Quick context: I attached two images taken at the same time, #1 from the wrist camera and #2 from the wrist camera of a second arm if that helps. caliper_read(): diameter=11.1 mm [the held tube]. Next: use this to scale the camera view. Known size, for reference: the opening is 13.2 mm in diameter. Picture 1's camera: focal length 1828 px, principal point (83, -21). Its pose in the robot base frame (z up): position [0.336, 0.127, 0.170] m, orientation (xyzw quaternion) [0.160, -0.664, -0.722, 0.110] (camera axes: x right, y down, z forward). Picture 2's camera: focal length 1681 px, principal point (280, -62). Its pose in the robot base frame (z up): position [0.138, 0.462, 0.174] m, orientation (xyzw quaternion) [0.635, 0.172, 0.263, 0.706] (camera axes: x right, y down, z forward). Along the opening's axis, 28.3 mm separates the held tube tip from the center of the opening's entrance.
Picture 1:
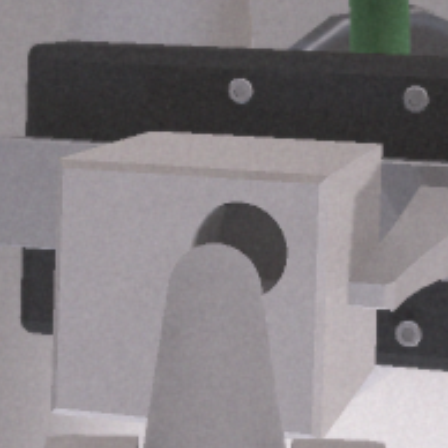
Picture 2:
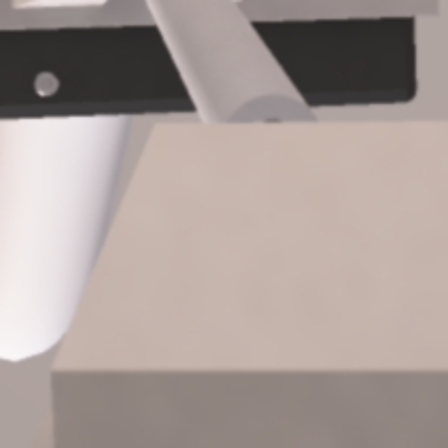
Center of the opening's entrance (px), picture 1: (238, 251)
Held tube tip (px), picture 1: (214, 290)
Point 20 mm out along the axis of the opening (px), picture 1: (204, 273)
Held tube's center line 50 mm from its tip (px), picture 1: (214, 380)
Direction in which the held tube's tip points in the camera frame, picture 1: [0.07, 0.00, 1.00]
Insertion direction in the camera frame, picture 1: [0.30, 0.00, 0.96]
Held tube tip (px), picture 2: (271, 144)
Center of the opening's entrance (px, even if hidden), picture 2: (290, 235)
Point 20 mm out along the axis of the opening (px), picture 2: (299, 165)
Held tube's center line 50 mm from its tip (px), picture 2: (207, 34)
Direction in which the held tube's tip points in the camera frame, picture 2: [0.18, 0.18, -0.97]
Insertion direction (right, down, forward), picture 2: [-0.05, 0.18, -0.98]
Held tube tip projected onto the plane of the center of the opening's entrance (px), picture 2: (254, 239)
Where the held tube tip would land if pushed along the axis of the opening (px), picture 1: (262, 256)
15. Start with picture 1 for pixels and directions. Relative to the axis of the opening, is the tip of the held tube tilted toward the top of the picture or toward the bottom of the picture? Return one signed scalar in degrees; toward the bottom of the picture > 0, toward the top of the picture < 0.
0
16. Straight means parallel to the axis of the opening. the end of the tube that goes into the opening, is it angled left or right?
left
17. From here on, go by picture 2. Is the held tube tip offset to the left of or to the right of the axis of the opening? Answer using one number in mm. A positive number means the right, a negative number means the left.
-3.2
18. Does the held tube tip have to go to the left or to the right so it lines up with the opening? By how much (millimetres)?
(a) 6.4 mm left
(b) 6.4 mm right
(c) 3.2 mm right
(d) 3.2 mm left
c
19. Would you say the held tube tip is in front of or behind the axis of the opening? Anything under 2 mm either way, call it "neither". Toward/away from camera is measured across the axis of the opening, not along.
neither
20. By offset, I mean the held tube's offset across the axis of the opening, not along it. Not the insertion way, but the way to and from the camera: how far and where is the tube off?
1.0 mm too far from the camera
